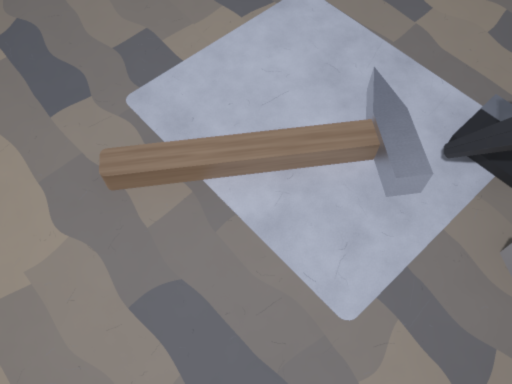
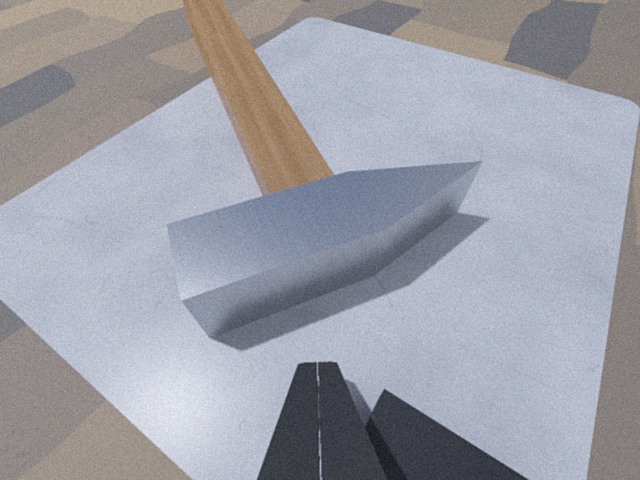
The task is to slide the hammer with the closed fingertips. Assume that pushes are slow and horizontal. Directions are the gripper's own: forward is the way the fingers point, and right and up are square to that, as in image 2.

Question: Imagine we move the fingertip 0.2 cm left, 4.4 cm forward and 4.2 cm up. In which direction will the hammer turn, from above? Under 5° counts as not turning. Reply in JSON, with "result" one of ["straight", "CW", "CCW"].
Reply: {"result": "straight"}

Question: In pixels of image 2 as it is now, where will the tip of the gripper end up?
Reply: [307, 221]

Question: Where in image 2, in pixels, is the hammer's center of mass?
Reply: [302, 213]

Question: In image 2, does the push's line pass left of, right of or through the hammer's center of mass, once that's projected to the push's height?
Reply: Through it

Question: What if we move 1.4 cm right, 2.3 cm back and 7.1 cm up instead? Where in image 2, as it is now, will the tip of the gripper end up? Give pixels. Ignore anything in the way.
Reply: [376, 124]
